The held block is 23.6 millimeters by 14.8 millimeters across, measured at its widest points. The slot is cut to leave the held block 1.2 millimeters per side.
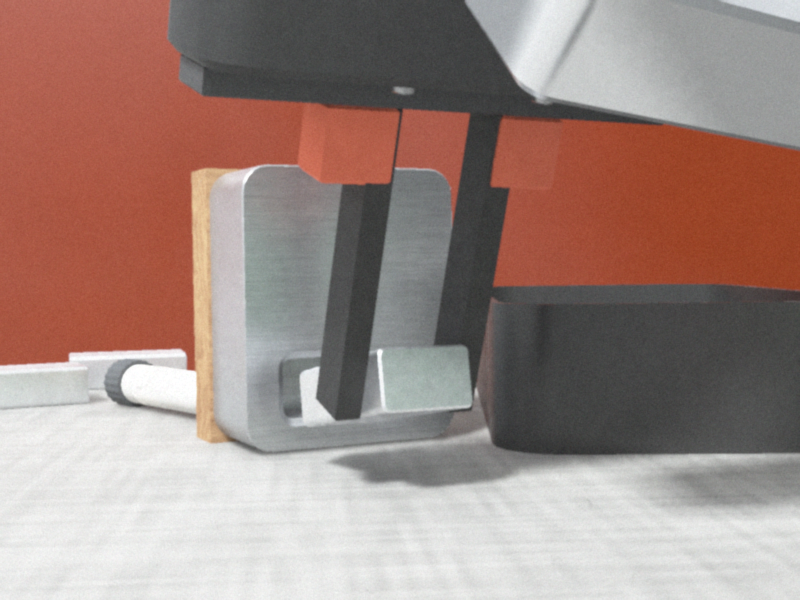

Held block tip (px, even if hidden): (341, 396)
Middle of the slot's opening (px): (327, 386)
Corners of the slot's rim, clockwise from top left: (285, 359), (368, 354), (369, 413), (286, 420)
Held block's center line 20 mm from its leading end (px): (373, 389)
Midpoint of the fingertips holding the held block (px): (394, 406)
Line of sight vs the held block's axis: 23.8 degrees
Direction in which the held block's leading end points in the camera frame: [-0.44, 0.16, 0.88]
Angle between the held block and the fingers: 60.9 degrees
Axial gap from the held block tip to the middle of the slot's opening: 22 mm
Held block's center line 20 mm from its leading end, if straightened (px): (373, 404)
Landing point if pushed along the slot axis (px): (310, 389)

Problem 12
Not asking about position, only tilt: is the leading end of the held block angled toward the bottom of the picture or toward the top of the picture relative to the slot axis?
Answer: Down

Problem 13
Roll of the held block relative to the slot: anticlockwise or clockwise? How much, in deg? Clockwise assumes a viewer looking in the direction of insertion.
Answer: 0.6 degrees clockwise

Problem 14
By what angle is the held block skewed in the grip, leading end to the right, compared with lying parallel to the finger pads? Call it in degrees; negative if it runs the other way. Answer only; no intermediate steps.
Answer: 0.0

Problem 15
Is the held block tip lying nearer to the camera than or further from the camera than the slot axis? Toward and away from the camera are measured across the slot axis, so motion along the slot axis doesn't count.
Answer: Nearer

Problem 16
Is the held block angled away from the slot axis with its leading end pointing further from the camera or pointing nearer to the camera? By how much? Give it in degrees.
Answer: 3.0 degrees further

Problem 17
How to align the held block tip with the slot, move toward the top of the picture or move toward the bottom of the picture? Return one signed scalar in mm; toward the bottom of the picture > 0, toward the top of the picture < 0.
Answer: -2
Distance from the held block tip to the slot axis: 5 mm
